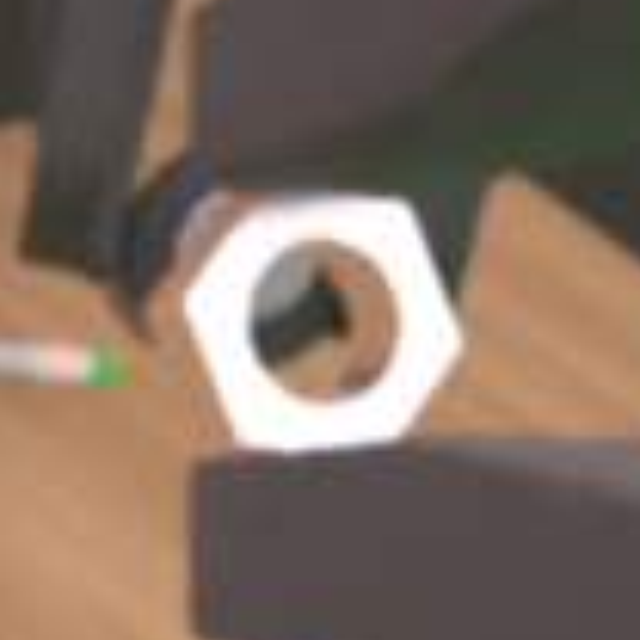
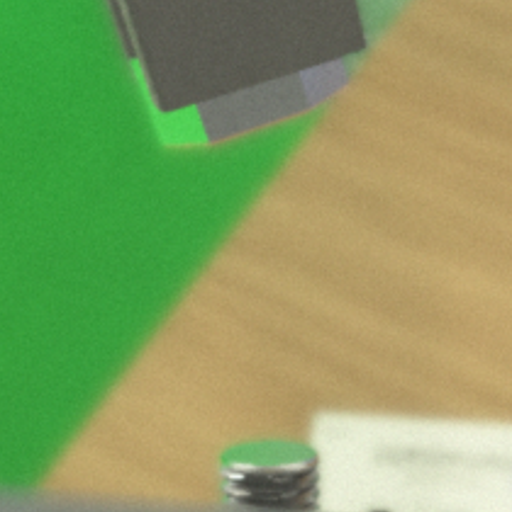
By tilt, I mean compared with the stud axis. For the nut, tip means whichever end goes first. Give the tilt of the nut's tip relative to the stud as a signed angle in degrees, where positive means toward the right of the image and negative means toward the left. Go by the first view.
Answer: -19°
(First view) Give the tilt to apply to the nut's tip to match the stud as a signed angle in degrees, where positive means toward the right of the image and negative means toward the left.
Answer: +19°
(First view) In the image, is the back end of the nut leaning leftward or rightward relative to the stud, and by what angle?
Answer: Rightward, 19°
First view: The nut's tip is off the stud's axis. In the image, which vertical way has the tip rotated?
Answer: Down
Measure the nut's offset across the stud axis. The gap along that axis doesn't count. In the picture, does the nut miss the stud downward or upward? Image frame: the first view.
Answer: It misses downward in the picture.
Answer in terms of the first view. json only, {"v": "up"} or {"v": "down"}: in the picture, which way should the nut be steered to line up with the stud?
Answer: {"v": "up"}
